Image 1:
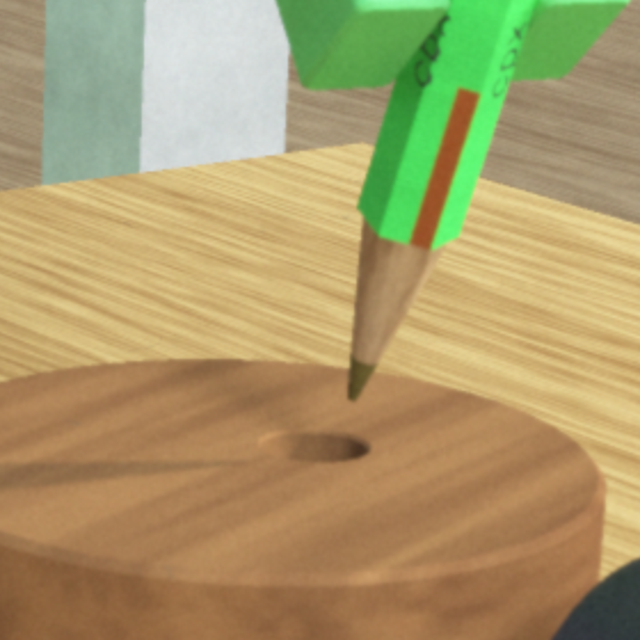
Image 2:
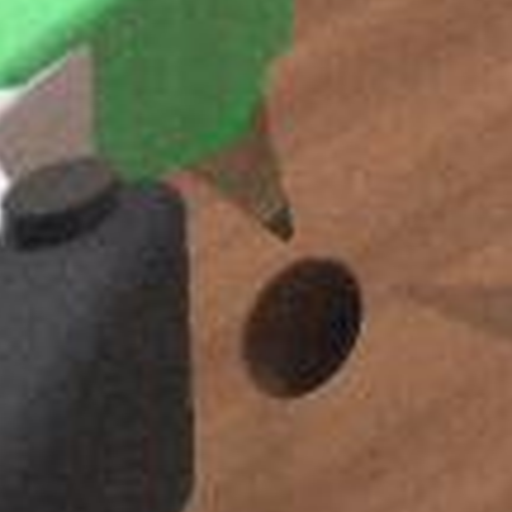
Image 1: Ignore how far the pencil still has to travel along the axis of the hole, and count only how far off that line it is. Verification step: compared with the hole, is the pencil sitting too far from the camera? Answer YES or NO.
NO

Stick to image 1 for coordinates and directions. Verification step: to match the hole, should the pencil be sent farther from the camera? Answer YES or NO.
YES

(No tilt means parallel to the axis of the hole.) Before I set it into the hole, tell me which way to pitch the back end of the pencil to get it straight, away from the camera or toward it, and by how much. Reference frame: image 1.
Away from the camera by 14°

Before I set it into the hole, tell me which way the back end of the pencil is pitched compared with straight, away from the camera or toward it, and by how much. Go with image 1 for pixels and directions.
Toward the camera by 14°

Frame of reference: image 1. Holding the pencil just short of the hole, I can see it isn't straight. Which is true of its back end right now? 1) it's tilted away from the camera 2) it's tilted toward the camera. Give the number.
2

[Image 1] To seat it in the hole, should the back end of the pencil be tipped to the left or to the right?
left

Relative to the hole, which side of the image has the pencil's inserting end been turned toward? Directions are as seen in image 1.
Left

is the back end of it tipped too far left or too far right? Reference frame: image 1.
right

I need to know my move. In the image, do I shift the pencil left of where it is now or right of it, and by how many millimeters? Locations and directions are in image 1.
Left of it, 3.3 mm
